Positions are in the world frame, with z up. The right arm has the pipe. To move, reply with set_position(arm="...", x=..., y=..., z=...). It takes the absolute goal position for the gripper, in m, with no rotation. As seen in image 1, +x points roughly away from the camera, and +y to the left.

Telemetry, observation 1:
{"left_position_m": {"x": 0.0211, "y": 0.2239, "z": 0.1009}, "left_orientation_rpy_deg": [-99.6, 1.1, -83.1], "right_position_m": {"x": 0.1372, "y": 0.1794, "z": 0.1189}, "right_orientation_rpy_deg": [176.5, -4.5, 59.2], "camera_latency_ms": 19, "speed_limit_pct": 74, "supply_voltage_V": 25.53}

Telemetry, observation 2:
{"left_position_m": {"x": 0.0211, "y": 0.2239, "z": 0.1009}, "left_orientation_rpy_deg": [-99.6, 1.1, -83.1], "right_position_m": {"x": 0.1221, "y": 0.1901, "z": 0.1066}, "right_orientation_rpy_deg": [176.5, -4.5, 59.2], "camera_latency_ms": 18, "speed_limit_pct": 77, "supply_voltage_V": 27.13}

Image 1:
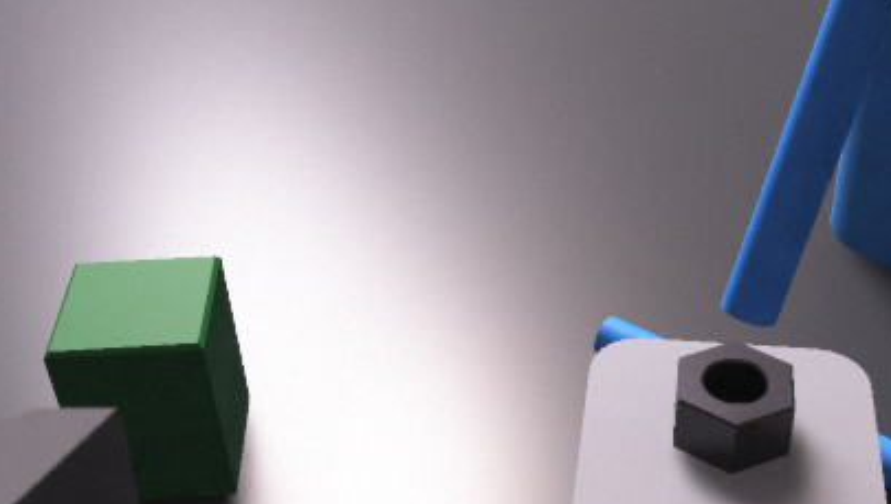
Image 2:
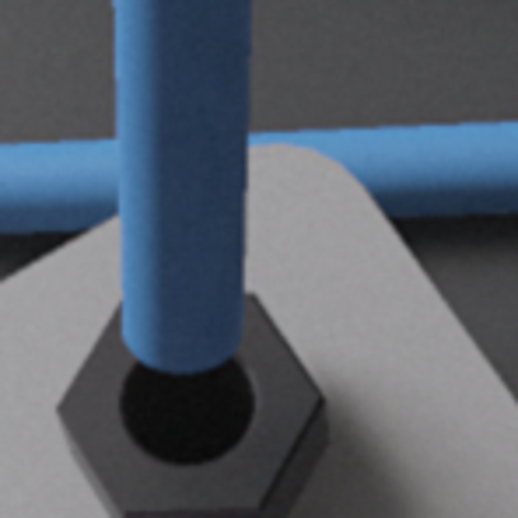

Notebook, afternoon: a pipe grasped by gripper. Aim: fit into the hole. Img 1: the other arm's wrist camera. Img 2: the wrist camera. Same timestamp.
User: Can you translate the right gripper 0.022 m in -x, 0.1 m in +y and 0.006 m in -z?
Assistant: set_position(arm="right", x=0.1001, y=0.2901, z=0.1006)
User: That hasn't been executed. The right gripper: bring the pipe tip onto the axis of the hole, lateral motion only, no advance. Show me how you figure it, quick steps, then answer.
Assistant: Now at {"x": 0.1221, "y": 0.1901, "z": 0.1066}
Move by {"x": -0.0002, "y": 0.0007, "z": 0.0000}
x: 0.1221 - 0.0002 = 0.1219
y: 0.1901 + 0.0007 = 0.1908
z: 0.1066 + 0.0000 = 0.1066
Answer: set_position(arm="right", x=0.1219, y=0.1908, z=0.1066)
